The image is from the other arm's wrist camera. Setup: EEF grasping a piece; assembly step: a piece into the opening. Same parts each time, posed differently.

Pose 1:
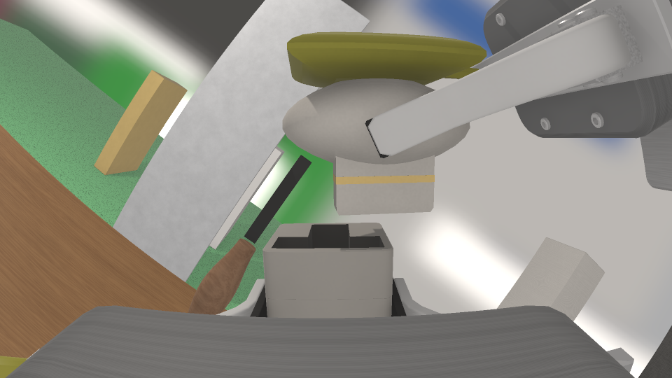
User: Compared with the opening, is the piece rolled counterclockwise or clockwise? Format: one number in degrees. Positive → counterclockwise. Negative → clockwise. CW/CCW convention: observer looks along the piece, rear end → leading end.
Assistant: +5
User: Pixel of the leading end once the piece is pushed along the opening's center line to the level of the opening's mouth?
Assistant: [376, 234]
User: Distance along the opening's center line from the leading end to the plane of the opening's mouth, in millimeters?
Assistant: 9.3 mm

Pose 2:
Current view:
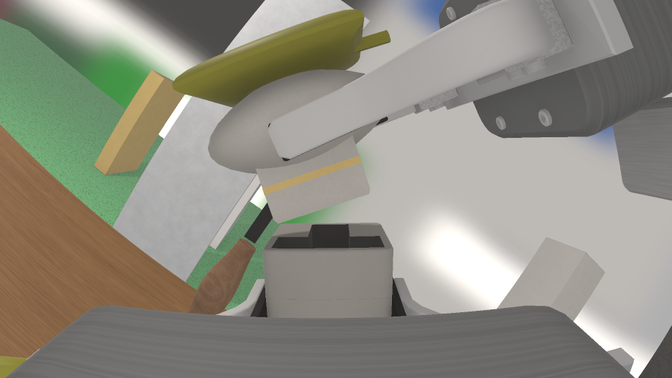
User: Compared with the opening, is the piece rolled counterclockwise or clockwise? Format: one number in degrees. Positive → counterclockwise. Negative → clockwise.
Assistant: -2
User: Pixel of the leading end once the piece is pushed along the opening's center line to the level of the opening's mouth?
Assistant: [326, 236]
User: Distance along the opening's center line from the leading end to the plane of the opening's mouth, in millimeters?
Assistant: 11.0 mm
